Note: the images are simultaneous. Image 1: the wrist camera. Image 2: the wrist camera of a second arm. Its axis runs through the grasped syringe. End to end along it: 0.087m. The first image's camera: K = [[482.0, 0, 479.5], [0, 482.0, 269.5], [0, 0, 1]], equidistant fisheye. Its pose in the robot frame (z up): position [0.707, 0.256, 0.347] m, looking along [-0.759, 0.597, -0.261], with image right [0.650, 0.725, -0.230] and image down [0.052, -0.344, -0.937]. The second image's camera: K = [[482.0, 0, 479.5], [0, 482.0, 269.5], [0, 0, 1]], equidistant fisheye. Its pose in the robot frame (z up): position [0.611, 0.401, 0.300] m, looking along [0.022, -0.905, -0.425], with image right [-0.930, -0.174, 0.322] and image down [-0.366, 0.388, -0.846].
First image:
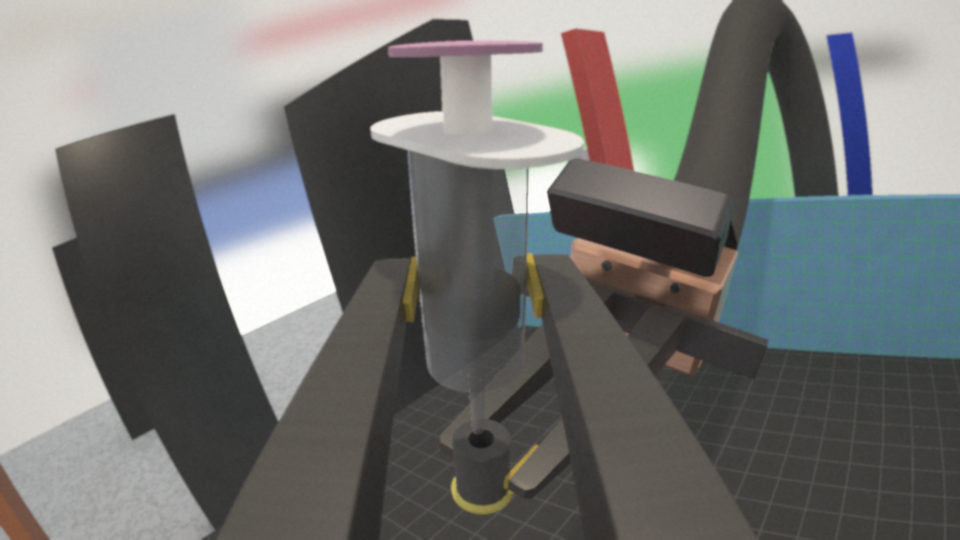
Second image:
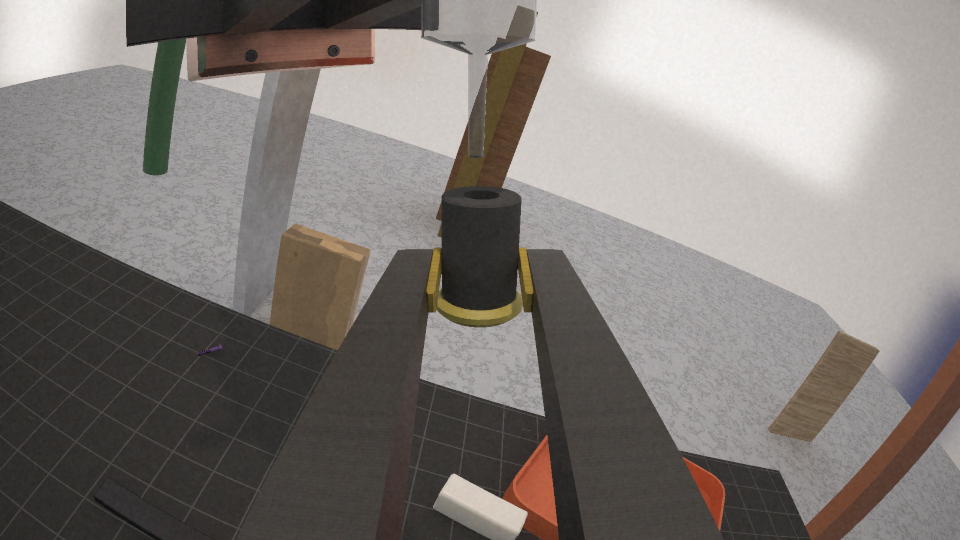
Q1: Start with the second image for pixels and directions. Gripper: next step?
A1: Move the grasped syringe 1.2 mm right and 2.9 mm toward the camera. Then guide it straight in.
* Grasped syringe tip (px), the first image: (477, 429)
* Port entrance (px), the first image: (481, 438)
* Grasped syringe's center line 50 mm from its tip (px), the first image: (471, 246)
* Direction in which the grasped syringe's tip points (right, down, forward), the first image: [0.02, 0.88, 0.48]
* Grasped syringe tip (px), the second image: (476, 156)
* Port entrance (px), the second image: (481, 194)
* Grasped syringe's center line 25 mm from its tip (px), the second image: (478, 26)
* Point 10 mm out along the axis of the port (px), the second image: (482, 142)
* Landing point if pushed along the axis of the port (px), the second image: (475, 191)
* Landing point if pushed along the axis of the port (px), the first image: (478, 447)
